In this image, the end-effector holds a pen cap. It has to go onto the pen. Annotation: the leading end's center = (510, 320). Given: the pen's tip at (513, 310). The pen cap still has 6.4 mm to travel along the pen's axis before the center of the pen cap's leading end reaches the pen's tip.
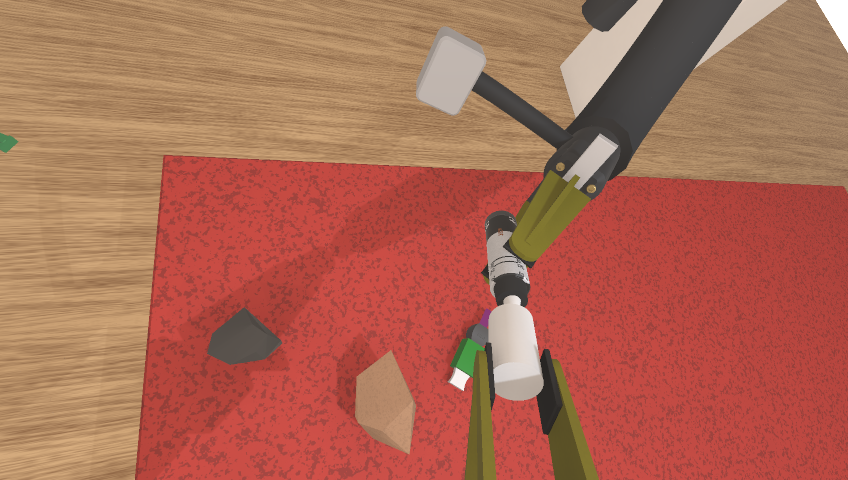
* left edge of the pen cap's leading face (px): (488, 322)
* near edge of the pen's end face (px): (512, 306)
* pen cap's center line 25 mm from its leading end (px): (514, 373)
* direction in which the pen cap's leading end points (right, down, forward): [0.17, -0.44, 0.88]
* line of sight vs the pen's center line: 46°
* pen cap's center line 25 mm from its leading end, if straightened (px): (518, 381)
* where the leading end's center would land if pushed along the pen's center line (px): (508, 308)
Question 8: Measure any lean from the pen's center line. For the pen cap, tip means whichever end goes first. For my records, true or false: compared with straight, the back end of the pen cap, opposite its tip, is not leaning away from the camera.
True
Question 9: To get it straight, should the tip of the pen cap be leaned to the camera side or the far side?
Lean it 8° to the camera side.
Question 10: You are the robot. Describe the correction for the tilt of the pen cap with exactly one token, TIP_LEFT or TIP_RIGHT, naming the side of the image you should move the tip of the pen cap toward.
TIP_LEFT
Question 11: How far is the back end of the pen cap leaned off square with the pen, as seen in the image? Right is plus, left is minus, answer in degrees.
-2°
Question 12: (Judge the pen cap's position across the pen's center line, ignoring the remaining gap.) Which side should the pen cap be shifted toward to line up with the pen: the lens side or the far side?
the far side
